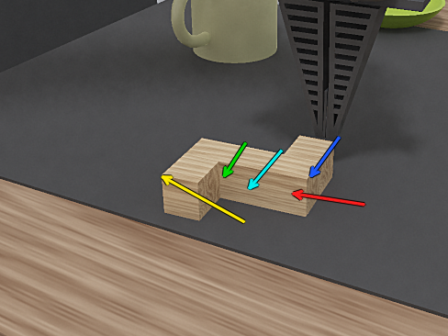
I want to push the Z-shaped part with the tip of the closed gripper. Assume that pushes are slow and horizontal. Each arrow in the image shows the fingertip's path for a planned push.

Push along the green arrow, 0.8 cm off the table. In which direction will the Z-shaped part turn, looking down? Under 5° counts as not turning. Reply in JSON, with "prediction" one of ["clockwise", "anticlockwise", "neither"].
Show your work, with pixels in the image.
The push goes from (245, 143) to (224, 175).
In the image, it goes mostly down.
The center of mass is at (251, 176). Projected to the push's height, it's at (252, 181).
The push's line passes left of the center of mass.
Pushing down, left of the center of mass, turns it counterclockwise.
Answer: {"prediction": "anticlockwise"}
